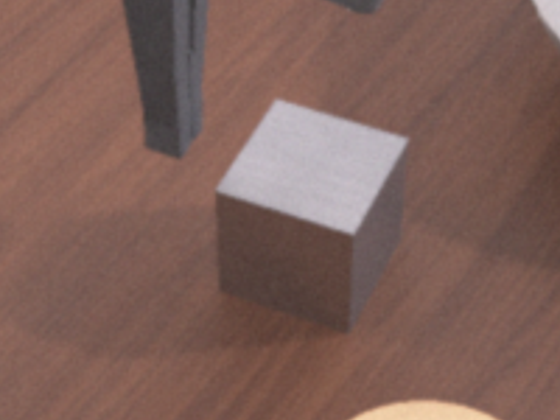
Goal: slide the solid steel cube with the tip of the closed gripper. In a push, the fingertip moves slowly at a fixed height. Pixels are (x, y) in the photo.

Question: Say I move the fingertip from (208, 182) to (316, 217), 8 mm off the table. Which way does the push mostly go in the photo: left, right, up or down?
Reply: right

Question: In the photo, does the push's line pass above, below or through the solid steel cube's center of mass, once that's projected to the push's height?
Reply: Above it

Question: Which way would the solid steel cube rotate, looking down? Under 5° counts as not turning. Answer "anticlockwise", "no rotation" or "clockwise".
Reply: clockwise
